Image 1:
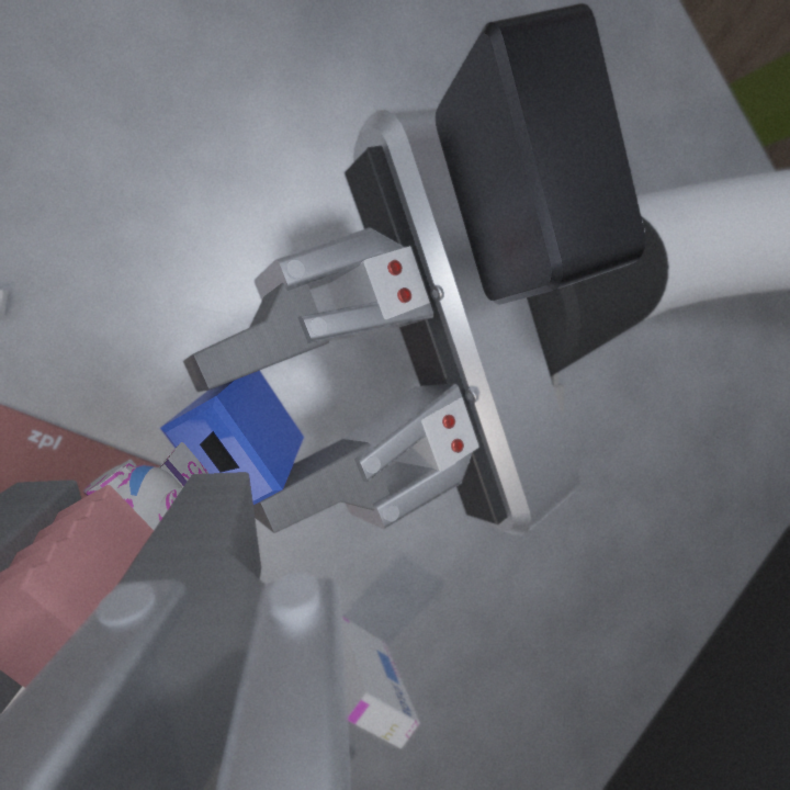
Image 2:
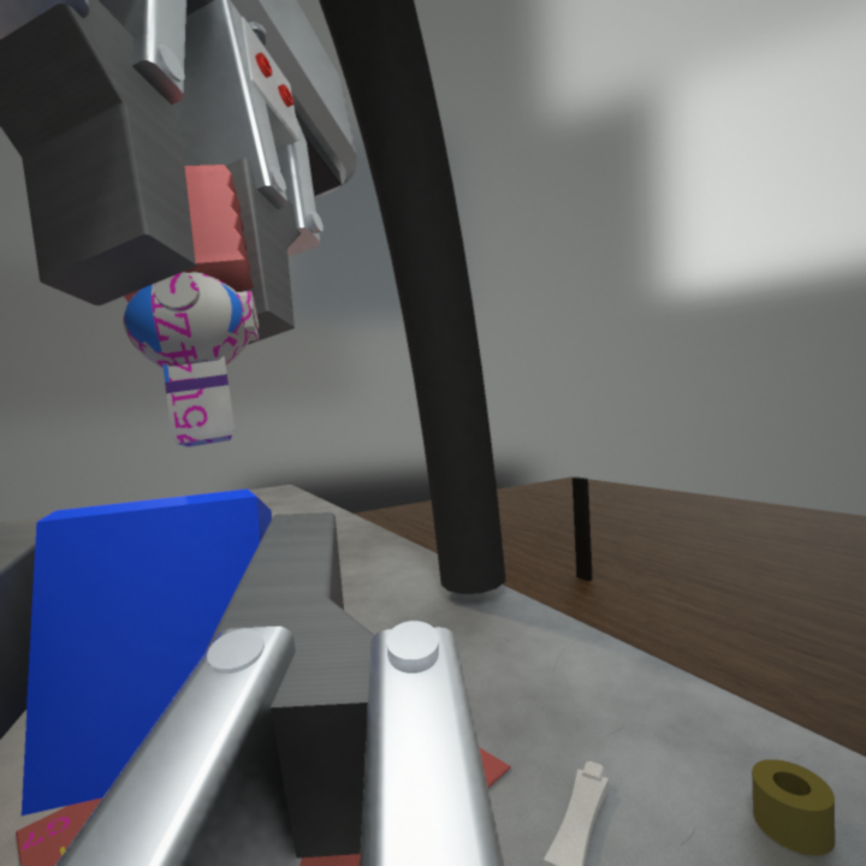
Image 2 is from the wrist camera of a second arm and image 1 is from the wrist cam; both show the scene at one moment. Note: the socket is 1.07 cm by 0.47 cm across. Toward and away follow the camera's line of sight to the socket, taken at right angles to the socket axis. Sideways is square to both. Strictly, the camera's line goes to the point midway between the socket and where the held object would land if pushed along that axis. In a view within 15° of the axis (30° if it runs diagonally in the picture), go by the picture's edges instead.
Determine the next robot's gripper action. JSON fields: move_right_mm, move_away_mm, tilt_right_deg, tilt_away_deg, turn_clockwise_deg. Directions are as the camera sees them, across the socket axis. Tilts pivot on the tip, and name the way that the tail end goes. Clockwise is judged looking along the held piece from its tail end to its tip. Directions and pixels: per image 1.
{"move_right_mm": 3.6, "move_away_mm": 0.5, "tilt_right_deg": -5, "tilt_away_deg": 0, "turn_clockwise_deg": 0}
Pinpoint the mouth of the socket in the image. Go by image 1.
[218, 454]
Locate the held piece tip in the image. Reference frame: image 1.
[189, 461]
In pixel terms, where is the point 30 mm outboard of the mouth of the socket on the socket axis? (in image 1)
[156, 530]
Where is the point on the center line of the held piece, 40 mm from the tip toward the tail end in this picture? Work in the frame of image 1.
[86, 615]
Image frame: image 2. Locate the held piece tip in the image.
[207, 441]
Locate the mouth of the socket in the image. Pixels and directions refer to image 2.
[182, 503]
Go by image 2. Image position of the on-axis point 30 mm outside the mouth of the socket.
[178, 322]
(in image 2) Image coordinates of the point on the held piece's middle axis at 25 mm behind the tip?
[188, 298]
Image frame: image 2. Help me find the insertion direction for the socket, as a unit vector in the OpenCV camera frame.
[0.15, 0.96, -0.25]
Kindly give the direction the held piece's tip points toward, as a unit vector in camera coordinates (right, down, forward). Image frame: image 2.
[0.22, 0.96, -0.20]
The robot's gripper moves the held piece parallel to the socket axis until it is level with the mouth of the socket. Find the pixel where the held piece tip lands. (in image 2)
[209, 500]
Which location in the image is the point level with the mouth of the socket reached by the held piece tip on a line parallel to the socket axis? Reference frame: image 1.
[206, 443]
